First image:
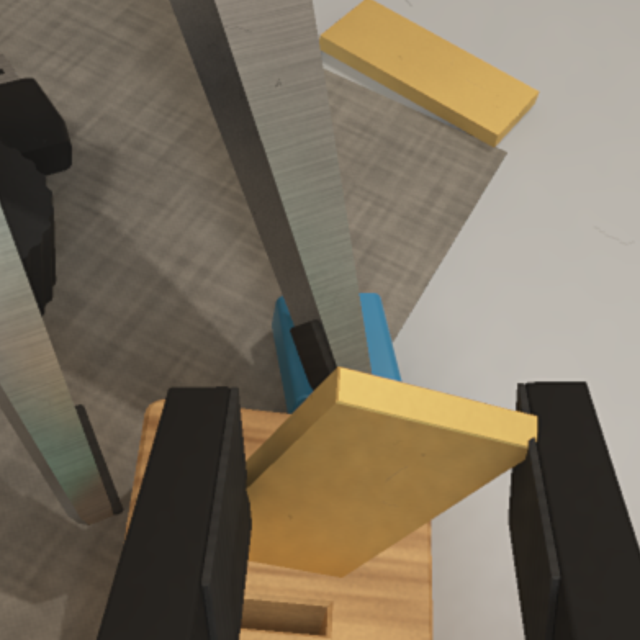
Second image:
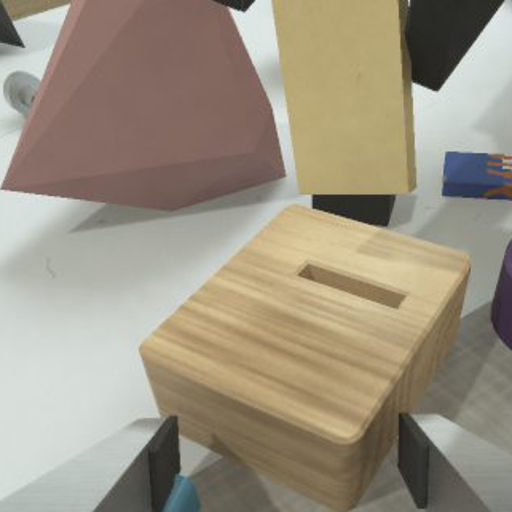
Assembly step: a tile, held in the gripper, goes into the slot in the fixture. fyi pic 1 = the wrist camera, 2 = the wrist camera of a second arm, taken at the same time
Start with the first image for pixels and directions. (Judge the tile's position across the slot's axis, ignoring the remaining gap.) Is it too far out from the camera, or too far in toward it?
Too far in toward the camera, 1 mm.
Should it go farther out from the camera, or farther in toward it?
Farther out from the camera, 1 mm.
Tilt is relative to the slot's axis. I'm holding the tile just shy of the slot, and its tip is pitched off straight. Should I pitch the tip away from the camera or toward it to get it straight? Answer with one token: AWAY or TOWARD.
TOWARD
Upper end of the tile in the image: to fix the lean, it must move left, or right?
left
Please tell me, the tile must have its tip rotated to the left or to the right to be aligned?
To the right.
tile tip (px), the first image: (266,550)
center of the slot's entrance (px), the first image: (250,612)
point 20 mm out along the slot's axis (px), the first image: (265,546)
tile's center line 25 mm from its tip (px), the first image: (337,493)
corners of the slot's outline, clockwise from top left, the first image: (172,589), (328,604), (327,634), (168,619)
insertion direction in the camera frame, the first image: [-0.20, 0.59, 0.78]
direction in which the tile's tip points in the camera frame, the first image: [-0.43, 0.38, 0.82]
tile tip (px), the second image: (355,191)
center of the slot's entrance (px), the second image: (350,283)
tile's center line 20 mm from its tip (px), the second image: (344,74)
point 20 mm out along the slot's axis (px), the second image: (353,198)
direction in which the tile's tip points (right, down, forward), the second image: [0.15, 0.85, 0.51]
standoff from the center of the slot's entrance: 21 mm
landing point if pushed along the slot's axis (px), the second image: (352,280)
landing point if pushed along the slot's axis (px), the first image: (249,618)
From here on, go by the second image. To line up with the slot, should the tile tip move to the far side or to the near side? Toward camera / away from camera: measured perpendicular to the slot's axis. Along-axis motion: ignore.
near side
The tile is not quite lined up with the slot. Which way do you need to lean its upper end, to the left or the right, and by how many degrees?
To the right, 8°
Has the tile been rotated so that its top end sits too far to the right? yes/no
no
